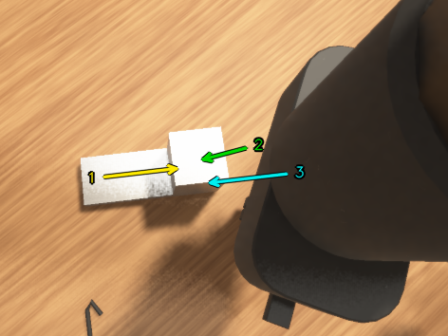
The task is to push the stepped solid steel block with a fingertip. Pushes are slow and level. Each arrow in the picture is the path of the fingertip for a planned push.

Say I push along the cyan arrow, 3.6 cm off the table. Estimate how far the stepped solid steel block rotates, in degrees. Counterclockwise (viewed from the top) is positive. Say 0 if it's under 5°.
-17
